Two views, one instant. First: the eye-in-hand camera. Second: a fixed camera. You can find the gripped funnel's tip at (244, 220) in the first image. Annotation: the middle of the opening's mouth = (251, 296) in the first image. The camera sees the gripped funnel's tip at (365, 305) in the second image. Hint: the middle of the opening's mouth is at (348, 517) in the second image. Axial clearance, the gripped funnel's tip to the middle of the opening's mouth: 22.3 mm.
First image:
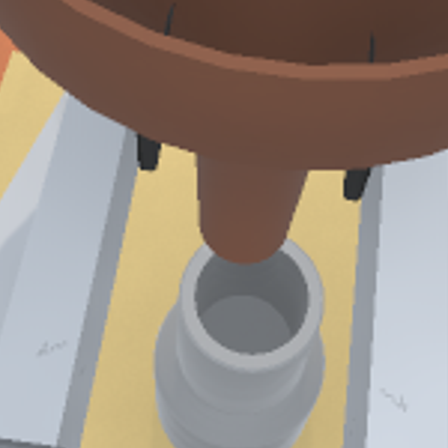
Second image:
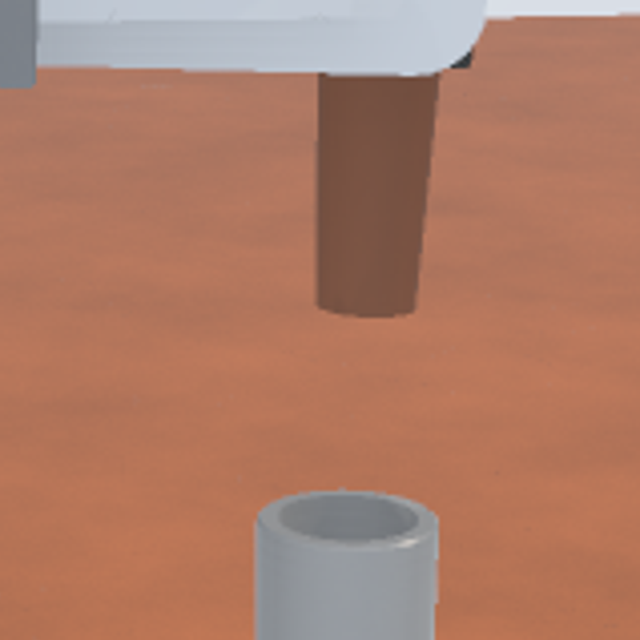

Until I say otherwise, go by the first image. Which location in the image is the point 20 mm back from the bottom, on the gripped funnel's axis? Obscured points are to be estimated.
(255, 141)
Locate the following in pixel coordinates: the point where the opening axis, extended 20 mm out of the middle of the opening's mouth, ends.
(262, 243)
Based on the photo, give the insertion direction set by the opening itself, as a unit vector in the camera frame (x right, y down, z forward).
[-0.06, 0.54, 0.84]
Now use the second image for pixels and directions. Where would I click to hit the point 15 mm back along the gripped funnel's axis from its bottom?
(373, 160)
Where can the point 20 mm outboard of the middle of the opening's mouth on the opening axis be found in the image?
(353, 333)
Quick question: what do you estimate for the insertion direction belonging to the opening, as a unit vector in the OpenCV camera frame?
[-0.02, 0.92, 0.38]
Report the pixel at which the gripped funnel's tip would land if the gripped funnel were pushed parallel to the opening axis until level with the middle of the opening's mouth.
(359, 509)
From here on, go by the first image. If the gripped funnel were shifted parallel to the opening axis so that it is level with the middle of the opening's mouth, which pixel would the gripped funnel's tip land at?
(235, 282)
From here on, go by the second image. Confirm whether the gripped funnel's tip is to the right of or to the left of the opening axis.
right
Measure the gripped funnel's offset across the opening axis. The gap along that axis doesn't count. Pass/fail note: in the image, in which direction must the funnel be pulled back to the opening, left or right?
Left
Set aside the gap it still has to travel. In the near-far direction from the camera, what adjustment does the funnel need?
Move it nearer the camera.
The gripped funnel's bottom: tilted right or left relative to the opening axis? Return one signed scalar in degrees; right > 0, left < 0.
-1
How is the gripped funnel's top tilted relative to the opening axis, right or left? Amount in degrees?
1 degree right
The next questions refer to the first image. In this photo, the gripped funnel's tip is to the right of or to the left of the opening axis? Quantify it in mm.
2.5 mm left
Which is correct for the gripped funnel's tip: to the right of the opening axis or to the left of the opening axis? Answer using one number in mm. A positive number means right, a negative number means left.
-2.5
